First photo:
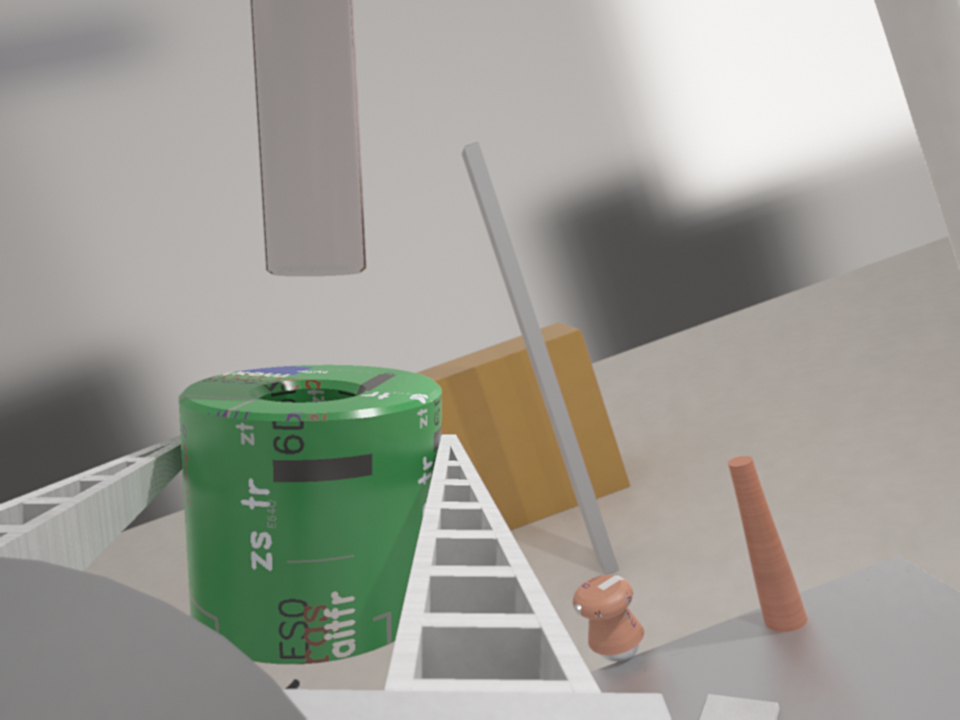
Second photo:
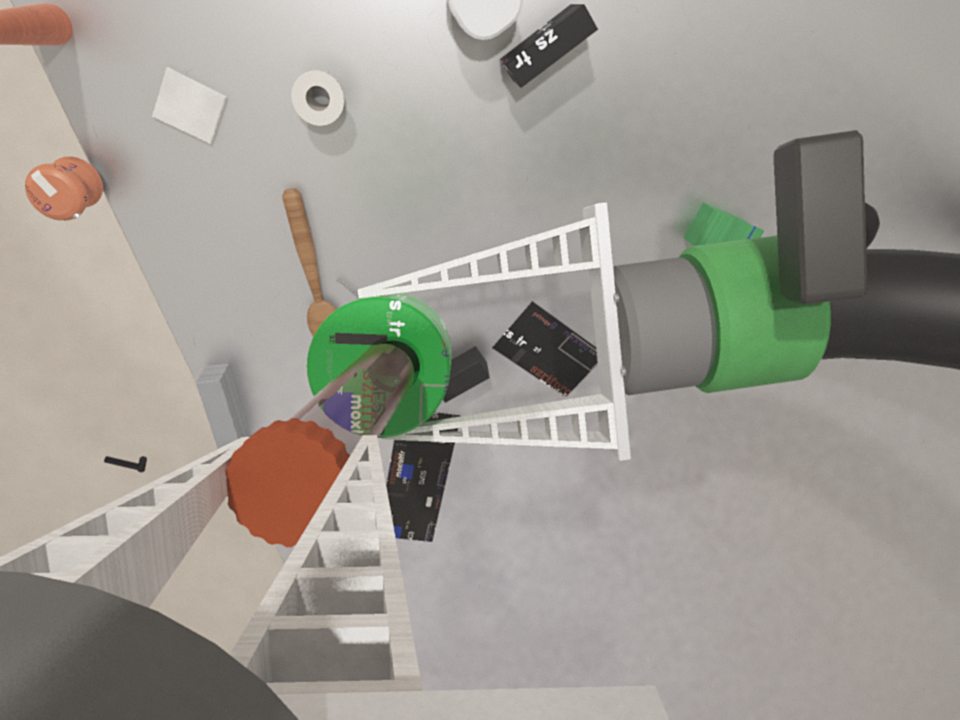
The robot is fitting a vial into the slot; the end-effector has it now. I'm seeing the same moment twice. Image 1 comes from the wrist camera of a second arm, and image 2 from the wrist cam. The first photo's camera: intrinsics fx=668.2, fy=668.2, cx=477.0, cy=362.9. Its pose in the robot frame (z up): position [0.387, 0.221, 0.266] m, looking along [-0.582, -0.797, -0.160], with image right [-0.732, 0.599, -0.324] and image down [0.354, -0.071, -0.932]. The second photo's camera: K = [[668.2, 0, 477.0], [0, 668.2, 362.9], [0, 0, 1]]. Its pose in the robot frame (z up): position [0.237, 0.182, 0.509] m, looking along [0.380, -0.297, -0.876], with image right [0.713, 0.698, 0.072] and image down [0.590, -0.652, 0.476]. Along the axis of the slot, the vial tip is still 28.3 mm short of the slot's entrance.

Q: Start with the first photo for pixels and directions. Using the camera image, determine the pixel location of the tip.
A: (317, 273)

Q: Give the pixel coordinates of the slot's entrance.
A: (308, 390)

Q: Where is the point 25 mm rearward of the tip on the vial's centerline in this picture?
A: (311, 165)

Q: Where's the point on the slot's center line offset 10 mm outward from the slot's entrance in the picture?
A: (307, 349)

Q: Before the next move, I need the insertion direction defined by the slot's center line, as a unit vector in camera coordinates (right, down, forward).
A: [-0.02, 0.99, 0.16]

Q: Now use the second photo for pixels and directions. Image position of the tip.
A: (385, 371)

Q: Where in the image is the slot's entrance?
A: (393, 367)

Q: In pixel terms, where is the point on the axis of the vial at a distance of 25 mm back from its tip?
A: (372, 387)

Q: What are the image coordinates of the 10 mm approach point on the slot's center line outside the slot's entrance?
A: (390, 371)

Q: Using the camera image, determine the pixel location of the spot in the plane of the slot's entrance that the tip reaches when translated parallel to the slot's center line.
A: (392, 361)

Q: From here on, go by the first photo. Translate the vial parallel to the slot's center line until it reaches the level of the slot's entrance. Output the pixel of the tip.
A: (319, 390)

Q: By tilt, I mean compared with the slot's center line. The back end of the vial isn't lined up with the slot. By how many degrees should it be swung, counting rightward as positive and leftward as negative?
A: +1.9°

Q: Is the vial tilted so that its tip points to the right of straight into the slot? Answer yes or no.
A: yes

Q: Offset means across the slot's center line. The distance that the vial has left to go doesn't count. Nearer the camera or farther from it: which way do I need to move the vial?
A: Farther from it.

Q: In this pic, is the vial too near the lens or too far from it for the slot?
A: Too near

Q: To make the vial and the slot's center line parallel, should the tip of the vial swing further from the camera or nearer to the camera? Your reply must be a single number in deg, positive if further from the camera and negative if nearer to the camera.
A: 6.1

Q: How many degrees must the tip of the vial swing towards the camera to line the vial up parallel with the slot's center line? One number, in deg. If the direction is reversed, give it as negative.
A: -6.1

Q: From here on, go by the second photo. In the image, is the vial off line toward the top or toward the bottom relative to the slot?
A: Toward the top
